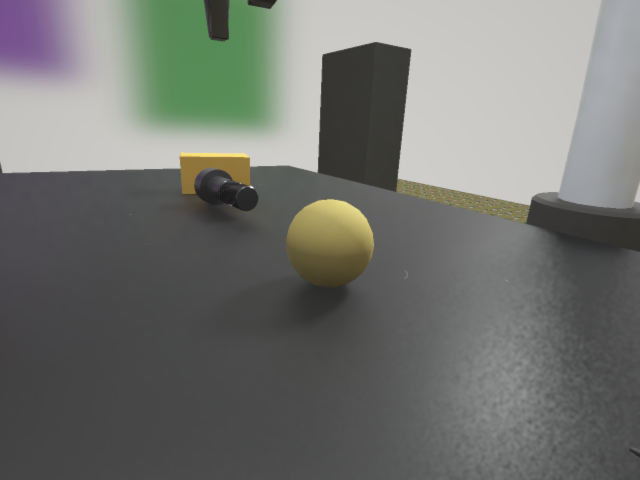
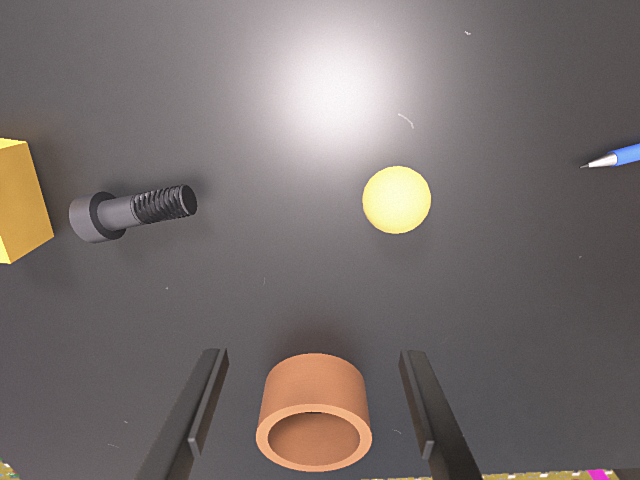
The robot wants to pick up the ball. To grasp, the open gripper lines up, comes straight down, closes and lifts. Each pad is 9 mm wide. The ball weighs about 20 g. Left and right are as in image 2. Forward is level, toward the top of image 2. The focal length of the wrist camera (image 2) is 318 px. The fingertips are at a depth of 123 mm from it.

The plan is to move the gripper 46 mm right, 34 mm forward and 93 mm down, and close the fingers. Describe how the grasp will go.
It's held firmly, and lifts cleanly.
